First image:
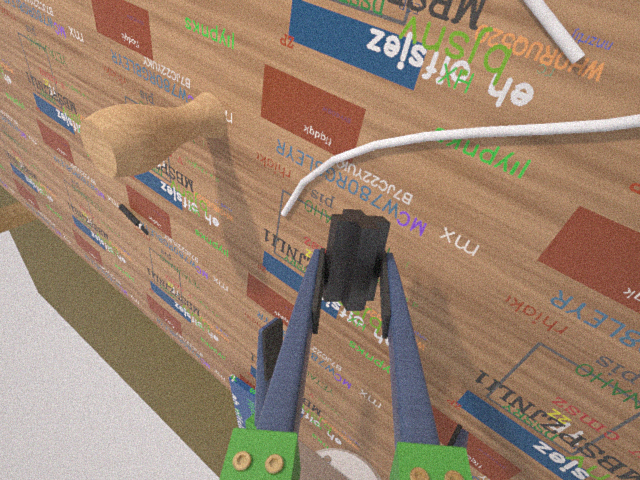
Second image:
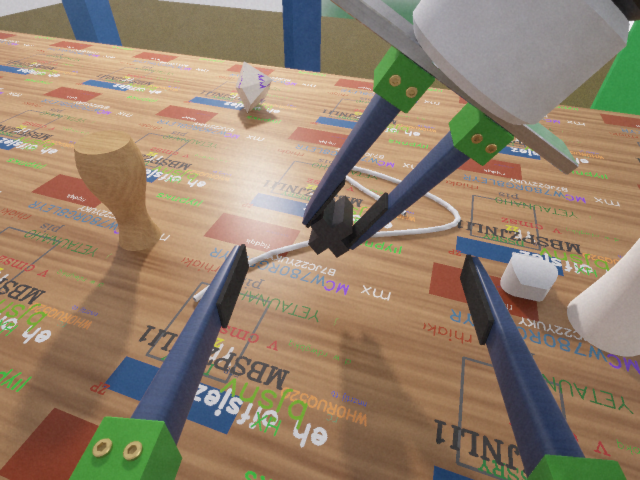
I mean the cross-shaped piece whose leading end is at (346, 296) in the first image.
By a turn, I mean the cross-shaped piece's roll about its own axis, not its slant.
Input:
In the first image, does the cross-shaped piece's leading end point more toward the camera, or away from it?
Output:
away

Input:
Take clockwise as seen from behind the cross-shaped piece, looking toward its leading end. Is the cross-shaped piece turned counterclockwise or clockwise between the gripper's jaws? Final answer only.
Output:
counterclockwise

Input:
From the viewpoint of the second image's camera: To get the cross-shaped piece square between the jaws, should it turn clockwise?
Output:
no

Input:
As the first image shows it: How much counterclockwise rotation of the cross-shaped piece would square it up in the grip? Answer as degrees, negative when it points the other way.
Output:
-20
